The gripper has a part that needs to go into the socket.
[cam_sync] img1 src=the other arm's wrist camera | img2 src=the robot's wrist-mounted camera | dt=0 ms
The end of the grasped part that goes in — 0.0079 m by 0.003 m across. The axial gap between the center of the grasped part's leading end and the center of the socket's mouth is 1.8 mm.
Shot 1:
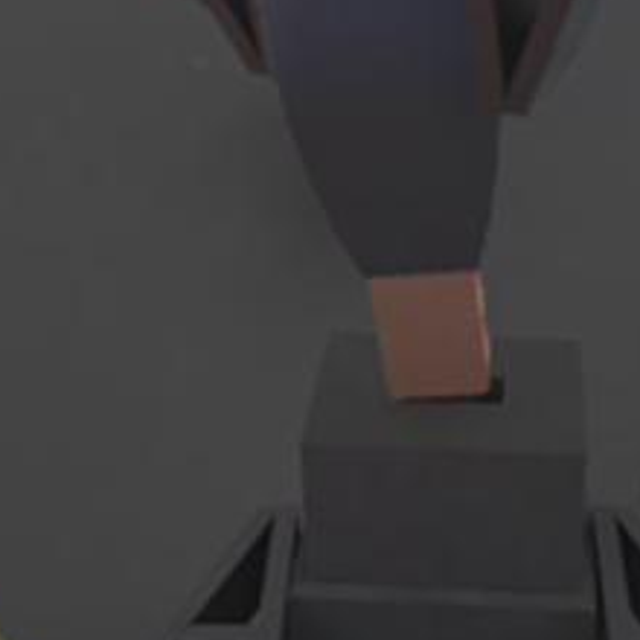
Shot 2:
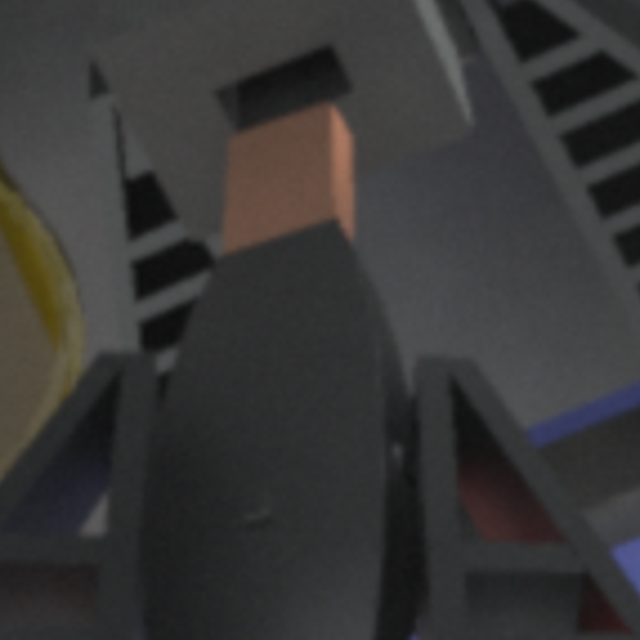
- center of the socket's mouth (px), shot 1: (449, 388)
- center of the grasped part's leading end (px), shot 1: (441, 384)
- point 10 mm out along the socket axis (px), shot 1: (450, 279)
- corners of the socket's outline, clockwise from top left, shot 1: (396, 372), (504, 377), (503, 404), (391, 400)
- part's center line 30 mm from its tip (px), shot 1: (387, 43)
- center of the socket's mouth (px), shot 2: (283, 91)
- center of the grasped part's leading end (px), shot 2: (290, 131)
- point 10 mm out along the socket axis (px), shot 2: (286, 159)
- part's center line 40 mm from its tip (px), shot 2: (280, 611)
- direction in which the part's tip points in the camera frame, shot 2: [0.01, -0.61, 0.80]
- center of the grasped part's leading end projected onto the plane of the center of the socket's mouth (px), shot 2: (289, 120)
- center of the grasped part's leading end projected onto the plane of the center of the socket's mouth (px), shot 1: (440, 403)
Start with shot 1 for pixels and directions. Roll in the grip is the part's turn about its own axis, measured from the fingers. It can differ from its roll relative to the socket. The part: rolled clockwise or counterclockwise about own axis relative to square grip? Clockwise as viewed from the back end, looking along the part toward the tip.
counterclockwise
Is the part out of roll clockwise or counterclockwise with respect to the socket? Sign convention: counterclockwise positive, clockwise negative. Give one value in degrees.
1
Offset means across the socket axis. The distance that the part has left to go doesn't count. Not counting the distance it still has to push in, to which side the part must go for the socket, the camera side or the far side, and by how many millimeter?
To the far side, 2 mm.
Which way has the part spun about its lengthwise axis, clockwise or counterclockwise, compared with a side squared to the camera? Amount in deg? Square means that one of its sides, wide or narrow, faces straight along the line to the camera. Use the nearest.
clockwise, 8 deg
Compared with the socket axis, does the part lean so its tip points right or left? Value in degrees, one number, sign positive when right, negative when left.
7
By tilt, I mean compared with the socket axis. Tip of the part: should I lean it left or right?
Left.
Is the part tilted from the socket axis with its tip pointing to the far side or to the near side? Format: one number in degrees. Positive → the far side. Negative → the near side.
10
